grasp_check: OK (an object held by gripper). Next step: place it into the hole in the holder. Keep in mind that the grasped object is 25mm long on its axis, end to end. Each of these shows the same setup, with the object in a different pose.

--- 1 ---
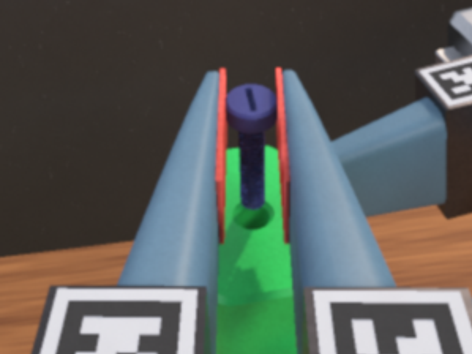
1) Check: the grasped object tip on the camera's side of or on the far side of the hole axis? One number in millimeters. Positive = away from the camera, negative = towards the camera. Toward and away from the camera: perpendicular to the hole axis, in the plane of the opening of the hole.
2.3

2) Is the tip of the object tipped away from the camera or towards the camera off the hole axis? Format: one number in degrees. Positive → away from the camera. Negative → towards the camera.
3
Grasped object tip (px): (252, 200)
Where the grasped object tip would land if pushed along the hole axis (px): (253, 205)
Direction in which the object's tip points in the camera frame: [0.05, 0.85, 0.52]
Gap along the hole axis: 1.1 mm

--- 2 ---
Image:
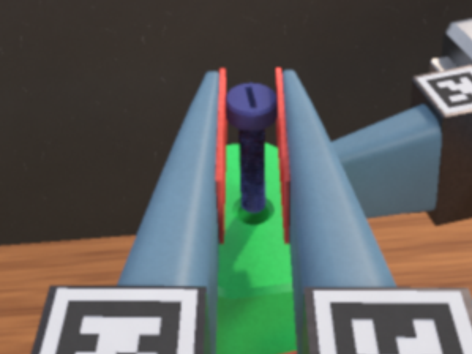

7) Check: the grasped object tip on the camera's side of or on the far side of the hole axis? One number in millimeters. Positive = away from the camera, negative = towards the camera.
0.0

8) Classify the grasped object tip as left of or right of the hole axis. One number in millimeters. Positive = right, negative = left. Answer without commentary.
0.0

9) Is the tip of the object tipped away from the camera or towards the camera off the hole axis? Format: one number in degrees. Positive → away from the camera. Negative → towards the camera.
0
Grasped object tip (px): (253, 204)
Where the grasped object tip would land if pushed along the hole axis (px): (253, 209)
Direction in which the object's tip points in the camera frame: [0.05, 0.88, 0.47]
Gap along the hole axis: 1.4 mm
